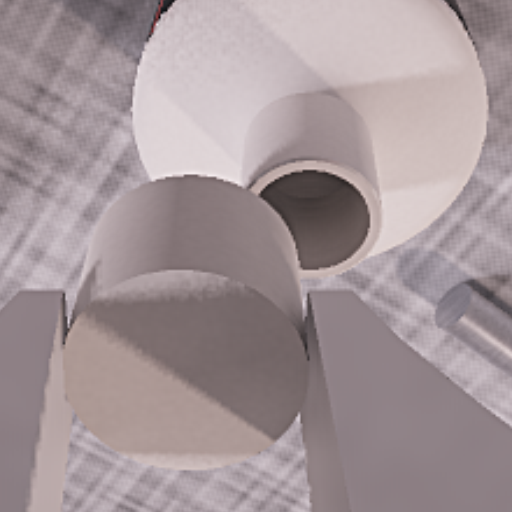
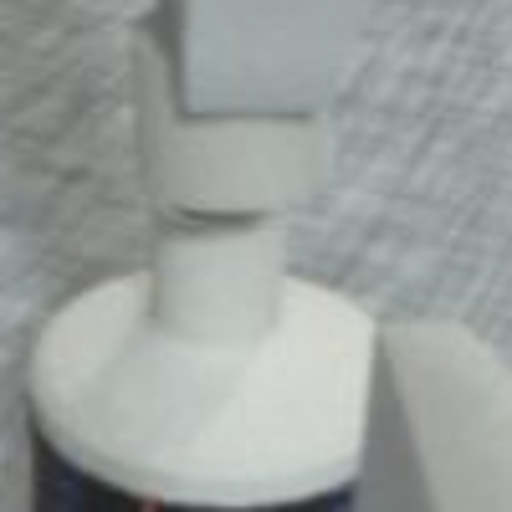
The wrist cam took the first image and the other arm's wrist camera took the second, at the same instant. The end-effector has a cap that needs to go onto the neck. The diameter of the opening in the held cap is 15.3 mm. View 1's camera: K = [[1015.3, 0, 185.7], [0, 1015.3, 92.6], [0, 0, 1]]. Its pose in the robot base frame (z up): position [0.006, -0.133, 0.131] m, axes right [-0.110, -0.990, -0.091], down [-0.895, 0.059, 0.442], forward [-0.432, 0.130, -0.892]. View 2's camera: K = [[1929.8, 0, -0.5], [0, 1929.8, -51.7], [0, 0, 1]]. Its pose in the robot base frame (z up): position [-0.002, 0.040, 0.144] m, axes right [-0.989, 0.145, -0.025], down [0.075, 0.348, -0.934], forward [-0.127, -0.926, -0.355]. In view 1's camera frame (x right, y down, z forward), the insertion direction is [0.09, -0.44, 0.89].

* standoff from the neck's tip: 8.3 mm
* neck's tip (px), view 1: (310, 221)
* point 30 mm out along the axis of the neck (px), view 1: (317, 464)
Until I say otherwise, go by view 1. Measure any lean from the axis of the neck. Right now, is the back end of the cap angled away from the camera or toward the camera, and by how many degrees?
Toward the camera, 2.9 degrees
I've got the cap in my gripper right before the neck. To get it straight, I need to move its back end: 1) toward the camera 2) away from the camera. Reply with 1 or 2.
2
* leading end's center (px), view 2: (234, 171)
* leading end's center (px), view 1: (192, 266)
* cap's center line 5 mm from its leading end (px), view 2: (231, 123)
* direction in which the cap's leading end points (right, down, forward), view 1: [0.05, -0.40, 0.92]
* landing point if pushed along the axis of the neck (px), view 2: (232, 247)
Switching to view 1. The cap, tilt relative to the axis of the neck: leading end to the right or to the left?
left
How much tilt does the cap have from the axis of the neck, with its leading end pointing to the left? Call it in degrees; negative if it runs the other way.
2.5
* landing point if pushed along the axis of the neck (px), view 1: (199, 214)
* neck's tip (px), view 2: (218, 196)
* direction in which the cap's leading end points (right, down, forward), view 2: [0.08, 0.95, 0.31]
